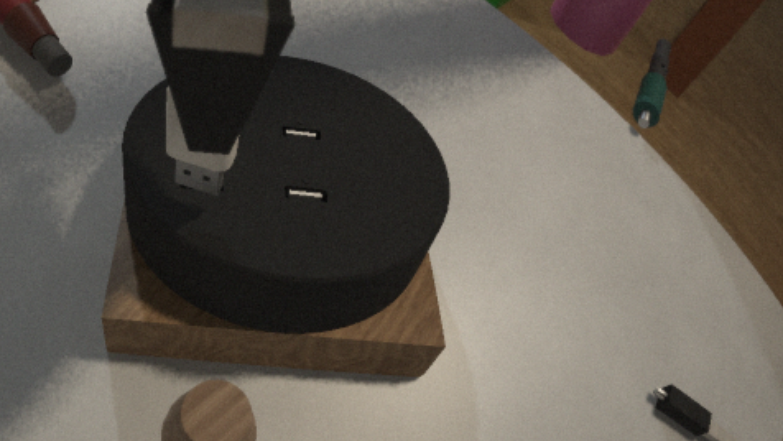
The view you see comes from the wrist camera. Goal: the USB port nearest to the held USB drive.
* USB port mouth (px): x=202, y=183
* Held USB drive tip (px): x=198, y=183
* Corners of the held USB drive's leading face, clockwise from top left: x=181, y=171, x=222, y=184, x=217, y=196, x=174, y=183
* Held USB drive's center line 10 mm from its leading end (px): x=200, y=158
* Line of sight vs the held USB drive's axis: 41°
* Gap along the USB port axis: 9.1 mm
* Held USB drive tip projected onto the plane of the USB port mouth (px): x=197, y=206
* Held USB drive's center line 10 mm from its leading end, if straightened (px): x=200, y=156
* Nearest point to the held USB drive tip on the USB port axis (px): x=203, y=160
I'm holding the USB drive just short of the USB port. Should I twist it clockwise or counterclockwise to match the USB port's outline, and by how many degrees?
Counterclockwise, 17 degrees.
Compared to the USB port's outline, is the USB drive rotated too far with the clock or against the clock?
with
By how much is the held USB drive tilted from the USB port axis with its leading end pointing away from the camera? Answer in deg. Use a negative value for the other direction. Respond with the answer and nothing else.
4
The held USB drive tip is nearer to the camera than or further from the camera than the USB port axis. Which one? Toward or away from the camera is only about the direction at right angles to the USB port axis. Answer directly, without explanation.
Nearer
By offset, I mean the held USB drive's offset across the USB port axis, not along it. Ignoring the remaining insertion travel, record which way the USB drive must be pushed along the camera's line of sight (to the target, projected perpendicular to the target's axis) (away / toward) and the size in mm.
Away, 9.3 mm
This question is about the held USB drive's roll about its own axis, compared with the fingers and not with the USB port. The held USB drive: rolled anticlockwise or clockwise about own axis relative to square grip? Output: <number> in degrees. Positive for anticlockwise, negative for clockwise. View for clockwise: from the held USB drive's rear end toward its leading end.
-17
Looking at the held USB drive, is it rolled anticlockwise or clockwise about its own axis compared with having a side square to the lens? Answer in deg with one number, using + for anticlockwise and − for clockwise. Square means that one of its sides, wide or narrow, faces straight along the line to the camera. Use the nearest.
-18
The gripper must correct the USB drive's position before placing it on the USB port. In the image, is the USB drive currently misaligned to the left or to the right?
To the left
